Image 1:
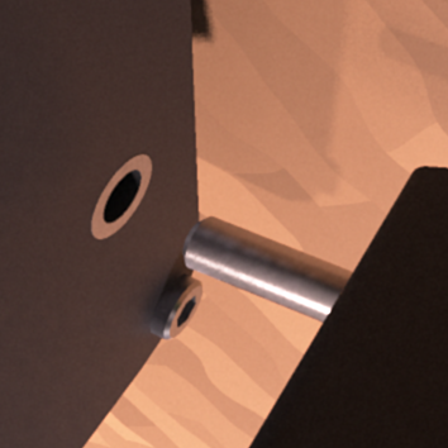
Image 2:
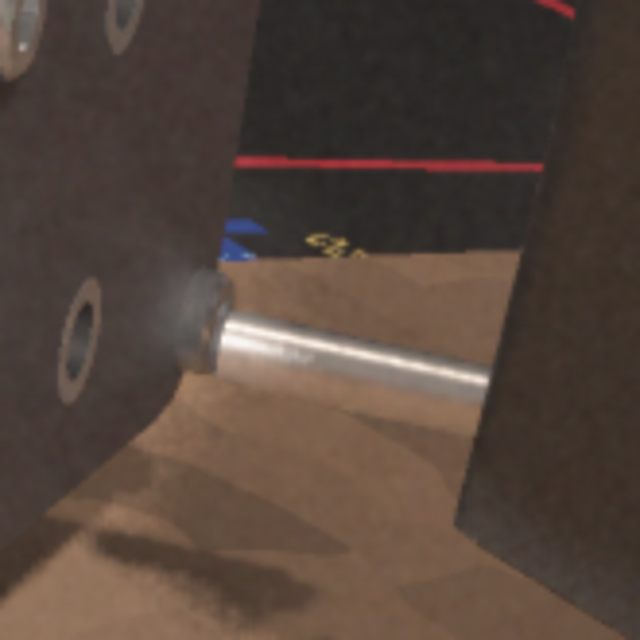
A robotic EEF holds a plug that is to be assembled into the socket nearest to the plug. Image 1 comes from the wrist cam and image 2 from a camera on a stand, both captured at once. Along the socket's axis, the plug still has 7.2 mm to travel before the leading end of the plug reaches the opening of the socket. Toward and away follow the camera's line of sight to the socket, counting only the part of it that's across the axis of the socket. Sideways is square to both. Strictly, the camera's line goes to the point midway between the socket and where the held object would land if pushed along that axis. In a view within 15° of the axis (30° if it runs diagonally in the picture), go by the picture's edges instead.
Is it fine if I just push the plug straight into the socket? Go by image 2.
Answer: No. Swing the plug's back end 6° toward the camera, pivoting on its tip. Move the plug 1 mm down in the image and 1 mm toward the camera. Then push it straight in.
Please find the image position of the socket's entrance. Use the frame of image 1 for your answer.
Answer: (122, 196)
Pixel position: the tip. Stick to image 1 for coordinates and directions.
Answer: (194, 239)
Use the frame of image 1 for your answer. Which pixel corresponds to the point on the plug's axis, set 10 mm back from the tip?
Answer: (315, 288)
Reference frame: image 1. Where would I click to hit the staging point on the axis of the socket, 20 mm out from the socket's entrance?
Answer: (353, 310)
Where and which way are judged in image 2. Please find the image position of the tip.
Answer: (214, 343)
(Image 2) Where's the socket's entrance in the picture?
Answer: (79, 341)
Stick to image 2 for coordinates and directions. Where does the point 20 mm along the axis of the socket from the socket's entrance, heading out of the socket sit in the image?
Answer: (433, 417)
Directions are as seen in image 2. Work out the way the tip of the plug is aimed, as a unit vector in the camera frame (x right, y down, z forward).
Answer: [-0.96, -0.22, 0.20]
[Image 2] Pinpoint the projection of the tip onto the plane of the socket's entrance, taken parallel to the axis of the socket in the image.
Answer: (89, 316)
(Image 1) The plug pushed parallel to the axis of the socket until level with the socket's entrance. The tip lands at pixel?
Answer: (111, 197)
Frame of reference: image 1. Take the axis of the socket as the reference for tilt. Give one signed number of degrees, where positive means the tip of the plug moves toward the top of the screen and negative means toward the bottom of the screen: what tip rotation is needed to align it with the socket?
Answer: 4
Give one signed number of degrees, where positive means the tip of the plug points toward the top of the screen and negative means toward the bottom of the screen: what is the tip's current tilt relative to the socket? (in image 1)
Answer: -4
